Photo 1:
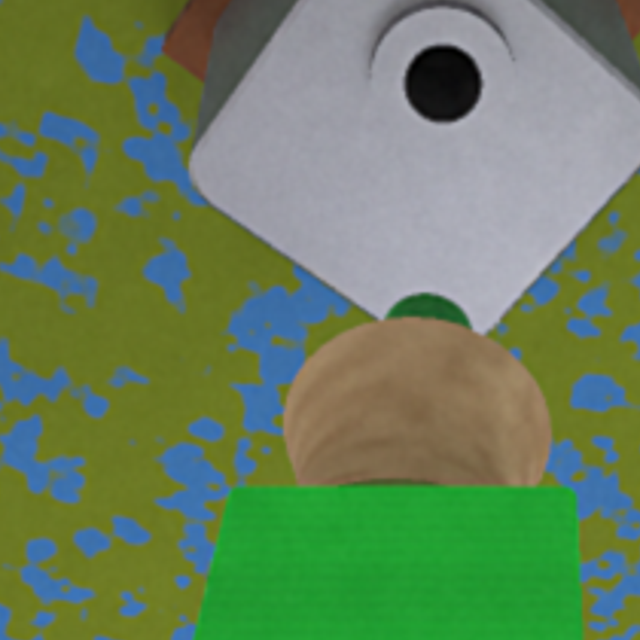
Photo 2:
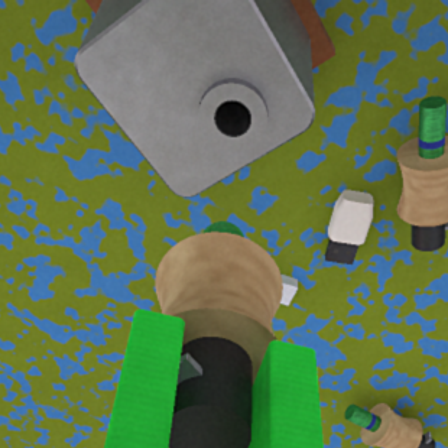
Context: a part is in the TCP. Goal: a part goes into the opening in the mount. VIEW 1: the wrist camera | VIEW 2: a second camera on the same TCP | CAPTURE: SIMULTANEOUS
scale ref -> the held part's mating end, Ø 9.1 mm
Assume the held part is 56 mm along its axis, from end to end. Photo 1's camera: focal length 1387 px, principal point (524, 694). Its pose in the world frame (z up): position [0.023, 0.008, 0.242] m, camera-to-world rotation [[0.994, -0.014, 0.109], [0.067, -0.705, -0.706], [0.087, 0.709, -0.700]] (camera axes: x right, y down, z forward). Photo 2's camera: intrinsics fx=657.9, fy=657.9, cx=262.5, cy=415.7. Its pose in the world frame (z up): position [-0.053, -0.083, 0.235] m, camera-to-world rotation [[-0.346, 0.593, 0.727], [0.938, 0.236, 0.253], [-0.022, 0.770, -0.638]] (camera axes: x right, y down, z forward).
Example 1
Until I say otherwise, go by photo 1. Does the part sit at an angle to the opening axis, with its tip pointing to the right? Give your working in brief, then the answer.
Tip at (427, 331)
20 mm back along its center line: (416, 450)
If it were straight, that would be at (435, 449)
The difference has a component of 19.3 px to the left
At about 11.16 px/mm, that's 19.3 / 11.16 = 1.7 mm
Its tail end leans asin(1.7 / 20) = 5° that way, so its tip points to the right
So: yes
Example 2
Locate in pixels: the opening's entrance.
(443, 84)
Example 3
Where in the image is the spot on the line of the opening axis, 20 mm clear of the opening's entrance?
(450, 151)
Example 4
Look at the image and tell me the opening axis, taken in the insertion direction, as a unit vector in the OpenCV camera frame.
[-0.09, -0.71, 0.70]
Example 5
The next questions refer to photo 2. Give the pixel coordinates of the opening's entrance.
(232, 119)
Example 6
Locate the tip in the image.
(223, 239)
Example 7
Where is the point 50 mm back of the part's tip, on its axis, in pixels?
(209, 408)
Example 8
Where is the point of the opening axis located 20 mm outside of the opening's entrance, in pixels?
(228, 156)
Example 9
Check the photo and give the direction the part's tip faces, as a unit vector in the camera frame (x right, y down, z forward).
[0.00, -0.71, 0.70]
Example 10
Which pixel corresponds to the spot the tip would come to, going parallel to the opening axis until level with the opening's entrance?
(237, 103)
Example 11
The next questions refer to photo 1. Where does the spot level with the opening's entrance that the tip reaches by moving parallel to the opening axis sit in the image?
(409, 85)
